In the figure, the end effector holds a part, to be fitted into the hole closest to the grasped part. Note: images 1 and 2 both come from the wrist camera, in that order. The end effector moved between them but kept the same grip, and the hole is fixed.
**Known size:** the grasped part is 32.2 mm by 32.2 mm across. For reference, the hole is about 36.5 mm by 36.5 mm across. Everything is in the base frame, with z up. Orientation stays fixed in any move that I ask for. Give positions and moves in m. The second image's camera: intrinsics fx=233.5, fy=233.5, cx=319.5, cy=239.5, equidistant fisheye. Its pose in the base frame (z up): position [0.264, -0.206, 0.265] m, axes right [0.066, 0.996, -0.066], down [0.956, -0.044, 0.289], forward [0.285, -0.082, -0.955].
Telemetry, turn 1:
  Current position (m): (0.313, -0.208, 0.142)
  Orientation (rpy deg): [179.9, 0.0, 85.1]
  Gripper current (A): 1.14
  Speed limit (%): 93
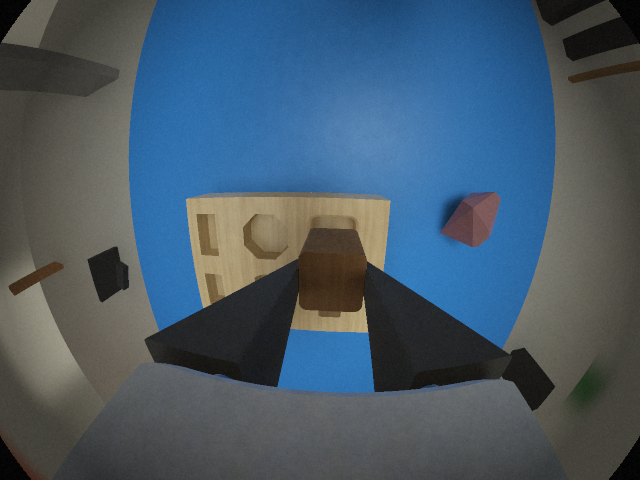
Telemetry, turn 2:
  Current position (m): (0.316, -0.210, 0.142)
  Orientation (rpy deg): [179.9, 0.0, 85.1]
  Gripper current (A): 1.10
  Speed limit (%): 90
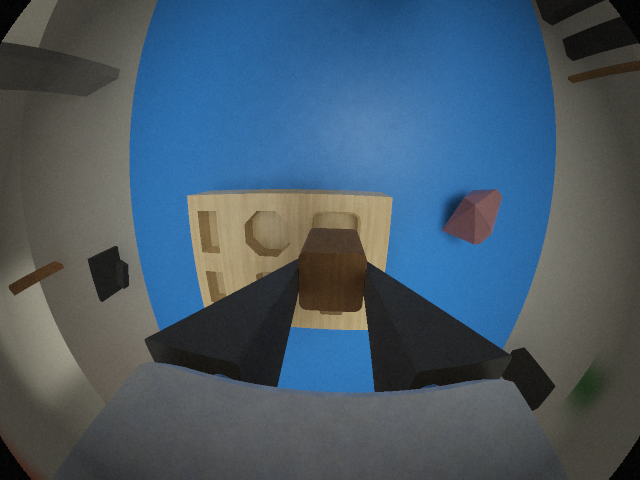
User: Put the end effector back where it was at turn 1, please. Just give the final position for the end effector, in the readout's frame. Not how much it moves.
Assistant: (0.313, -0.208, 0.142)
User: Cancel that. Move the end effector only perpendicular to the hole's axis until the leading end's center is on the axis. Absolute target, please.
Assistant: (0.315, -0.209, 0.142)
